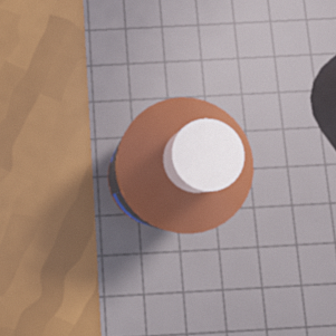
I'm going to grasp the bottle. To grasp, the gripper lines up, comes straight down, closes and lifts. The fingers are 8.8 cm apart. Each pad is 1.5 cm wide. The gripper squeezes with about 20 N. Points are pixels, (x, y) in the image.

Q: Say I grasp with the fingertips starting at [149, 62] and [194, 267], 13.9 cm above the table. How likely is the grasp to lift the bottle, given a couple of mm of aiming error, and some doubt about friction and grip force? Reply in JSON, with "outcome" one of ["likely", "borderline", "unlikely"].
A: {"outcome": "borderline"}
